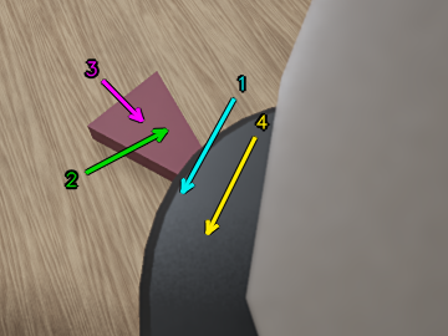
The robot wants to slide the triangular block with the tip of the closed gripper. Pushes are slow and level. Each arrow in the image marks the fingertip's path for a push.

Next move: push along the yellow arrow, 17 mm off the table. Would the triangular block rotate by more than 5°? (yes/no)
yes
